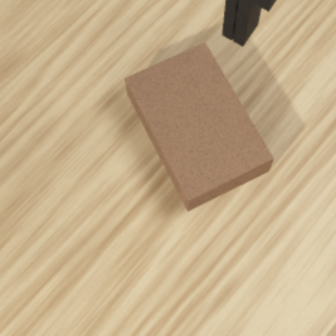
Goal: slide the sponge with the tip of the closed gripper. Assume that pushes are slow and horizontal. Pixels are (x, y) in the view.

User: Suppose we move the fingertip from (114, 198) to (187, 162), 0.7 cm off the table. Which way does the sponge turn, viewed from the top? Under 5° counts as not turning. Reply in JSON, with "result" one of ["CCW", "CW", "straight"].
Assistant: {"result": "CCW"}
